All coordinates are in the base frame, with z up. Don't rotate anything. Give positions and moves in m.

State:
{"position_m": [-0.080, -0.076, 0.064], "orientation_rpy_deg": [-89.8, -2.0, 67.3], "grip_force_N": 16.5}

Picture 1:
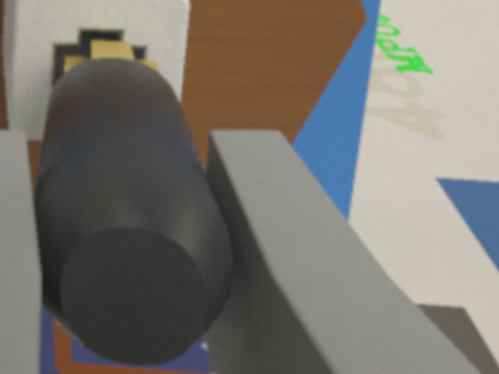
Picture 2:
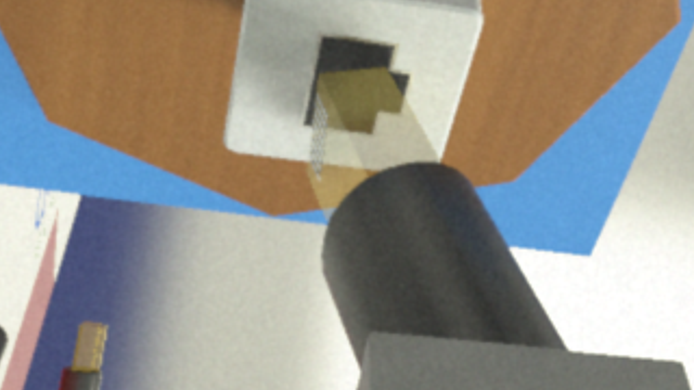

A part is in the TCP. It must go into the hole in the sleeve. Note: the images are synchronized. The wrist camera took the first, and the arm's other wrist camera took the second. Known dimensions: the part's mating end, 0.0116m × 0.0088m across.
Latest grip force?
16.5 N
